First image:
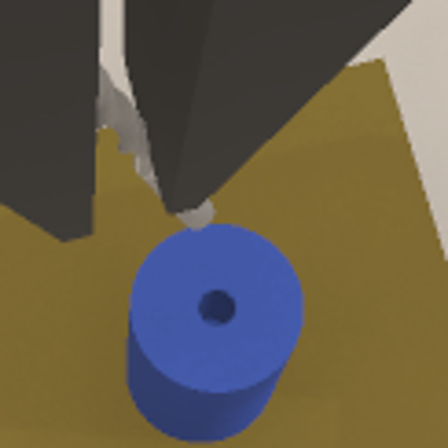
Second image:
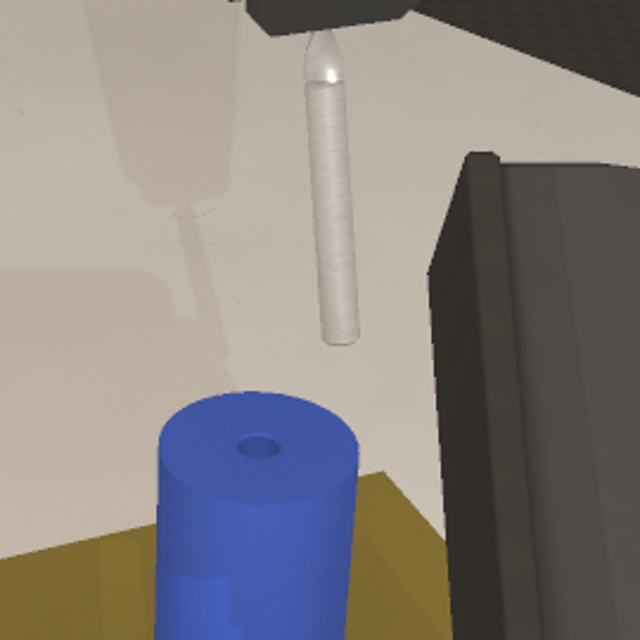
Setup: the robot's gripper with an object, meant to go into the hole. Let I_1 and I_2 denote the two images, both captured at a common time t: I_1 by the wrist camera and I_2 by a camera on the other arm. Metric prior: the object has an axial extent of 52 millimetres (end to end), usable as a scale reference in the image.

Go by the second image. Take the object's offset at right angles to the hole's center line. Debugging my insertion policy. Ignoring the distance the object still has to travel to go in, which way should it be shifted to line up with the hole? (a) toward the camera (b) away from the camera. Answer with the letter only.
a
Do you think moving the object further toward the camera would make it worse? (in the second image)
No
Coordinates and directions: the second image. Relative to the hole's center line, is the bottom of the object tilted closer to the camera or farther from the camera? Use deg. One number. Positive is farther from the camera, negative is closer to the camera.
-12
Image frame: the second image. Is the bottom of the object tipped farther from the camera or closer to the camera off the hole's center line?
Closer
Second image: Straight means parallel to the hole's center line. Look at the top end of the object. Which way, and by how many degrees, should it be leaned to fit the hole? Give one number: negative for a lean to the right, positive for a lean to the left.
-7°
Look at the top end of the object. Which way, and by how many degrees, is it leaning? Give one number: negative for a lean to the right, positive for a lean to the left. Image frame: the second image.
+7°
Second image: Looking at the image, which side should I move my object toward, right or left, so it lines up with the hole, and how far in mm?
Left, 7 mm
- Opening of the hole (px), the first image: (216, 307)
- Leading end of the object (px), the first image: (197, 213)
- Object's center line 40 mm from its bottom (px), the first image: (109, 110)
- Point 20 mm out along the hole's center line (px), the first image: (230, 256)
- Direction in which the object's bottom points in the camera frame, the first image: [0.25, 0.12, 0.96]
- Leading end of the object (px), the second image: (341, 341)
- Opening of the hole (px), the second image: (258, 445)
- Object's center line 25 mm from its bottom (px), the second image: (322, 62)
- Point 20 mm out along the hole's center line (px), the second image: (268, 248)
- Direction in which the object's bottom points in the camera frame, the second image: [0.10, 0.95, 0.31]
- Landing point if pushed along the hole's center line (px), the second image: (334, 426)
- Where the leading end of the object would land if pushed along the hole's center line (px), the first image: (193, 237)
